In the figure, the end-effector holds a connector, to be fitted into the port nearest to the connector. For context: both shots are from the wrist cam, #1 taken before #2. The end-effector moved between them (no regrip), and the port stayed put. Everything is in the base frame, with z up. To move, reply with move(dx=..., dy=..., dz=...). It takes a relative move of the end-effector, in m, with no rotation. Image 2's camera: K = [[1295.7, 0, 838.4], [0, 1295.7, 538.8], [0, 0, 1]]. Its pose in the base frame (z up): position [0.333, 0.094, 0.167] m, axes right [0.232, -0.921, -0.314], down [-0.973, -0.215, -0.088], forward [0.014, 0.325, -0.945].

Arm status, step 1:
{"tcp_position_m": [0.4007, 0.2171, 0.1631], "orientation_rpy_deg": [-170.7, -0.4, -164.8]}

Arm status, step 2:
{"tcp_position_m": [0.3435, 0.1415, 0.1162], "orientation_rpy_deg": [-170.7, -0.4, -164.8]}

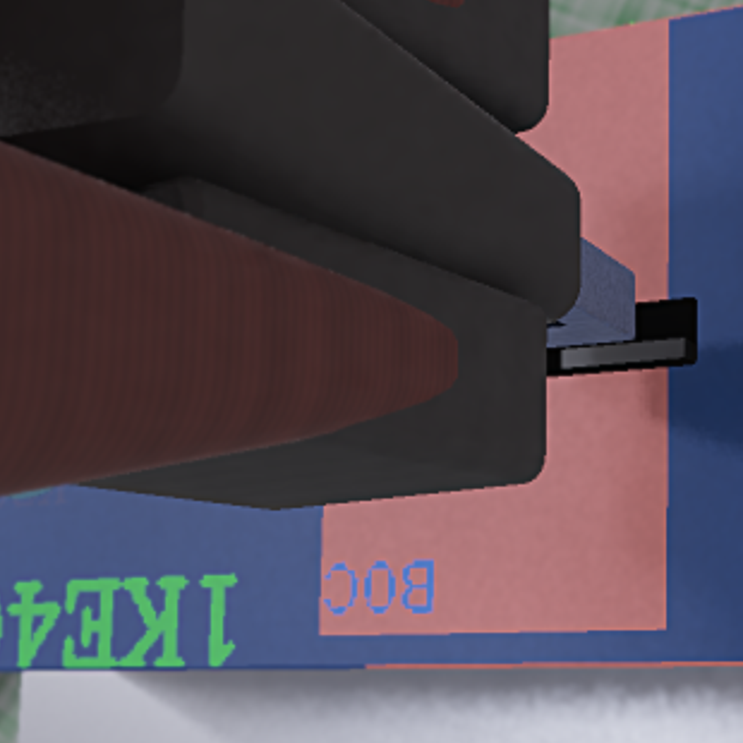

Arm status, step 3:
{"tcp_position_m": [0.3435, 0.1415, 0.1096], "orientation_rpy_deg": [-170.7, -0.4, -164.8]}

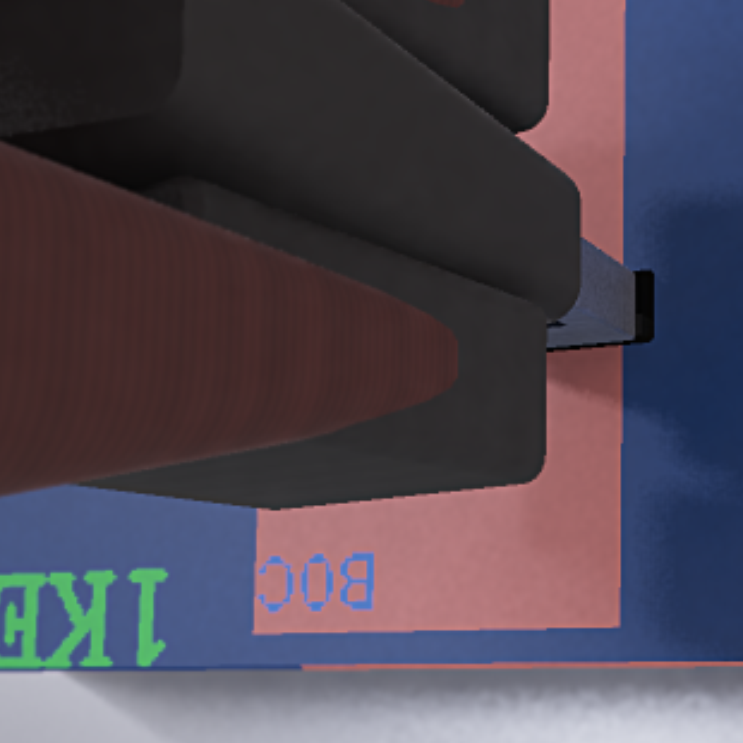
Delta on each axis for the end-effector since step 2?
[0.0000, 0.0000, -0.0066]
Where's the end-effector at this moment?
[0.3435, 0.1415, 0.1096]
